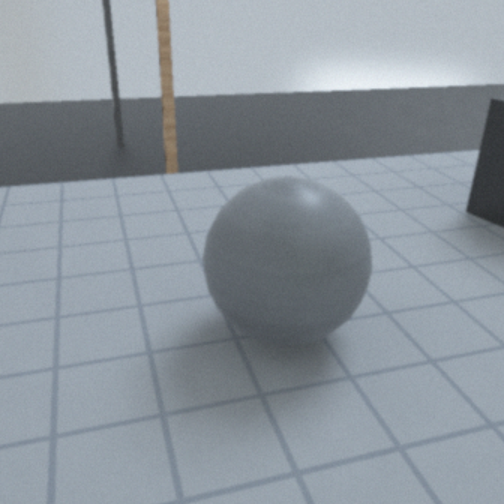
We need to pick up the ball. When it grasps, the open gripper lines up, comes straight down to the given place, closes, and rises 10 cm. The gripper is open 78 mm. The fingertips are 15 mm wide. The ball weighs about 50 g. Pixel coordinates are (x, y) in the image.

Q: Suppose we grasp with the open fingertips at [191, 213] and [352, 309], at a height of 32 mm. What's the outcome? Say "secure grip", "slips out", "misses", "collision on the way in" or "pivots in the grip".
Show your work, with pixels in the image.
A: Way in: clear.
The fingers overlap it by 22 mm from their tips.
Width at the pads: 51 mm
Once gripped, the pads press on it about 15° from head-on.
Weight: about 50 g
Center of mass: [286, 260], 11 mm horizontally from the middle of where it's gripped
The pads can hold that.
Answer: secure grip
